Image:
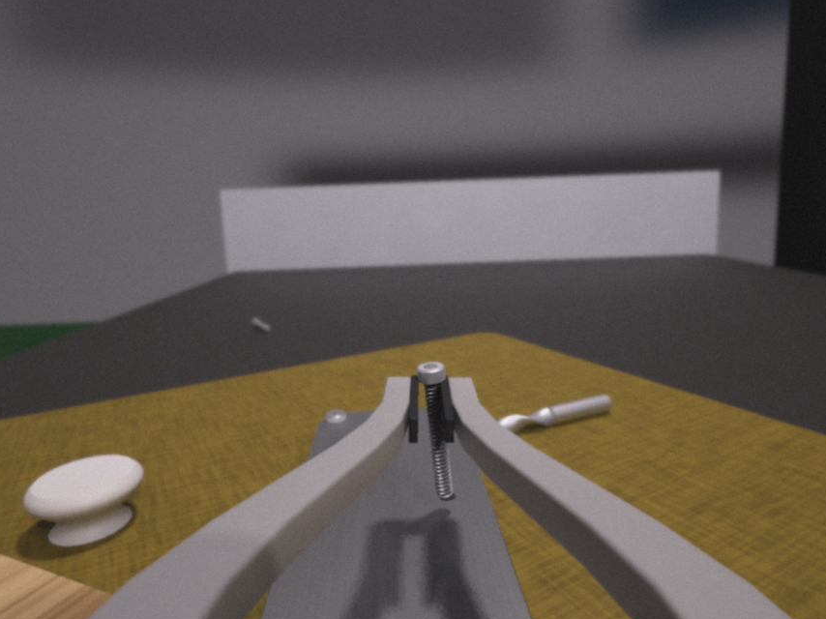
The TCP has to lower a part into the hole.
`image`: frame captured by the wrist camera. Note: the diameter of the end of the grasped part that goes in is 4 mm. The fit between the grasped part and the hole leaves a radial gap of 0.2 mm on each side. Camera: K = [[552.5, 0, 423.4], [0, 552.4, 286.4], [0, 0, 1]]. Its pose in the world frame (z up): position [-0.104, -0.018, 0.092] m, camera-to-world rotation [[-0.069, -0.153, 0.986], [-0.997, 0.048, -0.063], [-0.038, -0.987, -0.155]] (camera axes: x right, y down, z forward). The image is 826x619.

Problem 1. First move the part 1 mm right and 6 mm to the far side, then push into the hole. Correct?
Not yet. Swing the part's top 4.0° right and 2.4° to the far side, pivoting on its leading end. Then make that move, and guide it straight in.

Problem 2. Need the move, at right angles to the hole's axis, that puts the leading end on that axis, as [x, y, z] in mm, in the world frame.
[6.4, -1.2, 0.0]

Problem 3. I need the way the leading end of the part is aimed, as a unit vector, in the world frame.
[0.04, -0.07, -1.00]

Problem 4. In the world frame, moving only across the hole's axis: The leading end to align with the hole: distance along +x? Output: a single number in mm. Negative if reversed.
6
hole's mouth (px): [447, 496]
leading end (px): [444, 493]
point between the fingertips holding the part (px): [429, 385]
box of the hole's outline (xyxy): [438, 491, 456, 500]
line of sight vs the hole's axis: 60.3°
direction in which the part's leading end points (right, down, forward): [0.11, 0.97, 0.19]
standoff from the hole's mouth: 4 mm
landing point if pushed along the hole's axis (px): [445, 510]
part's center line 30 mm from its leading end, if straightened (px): [440, 369]
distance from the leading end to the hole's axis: 7 mm
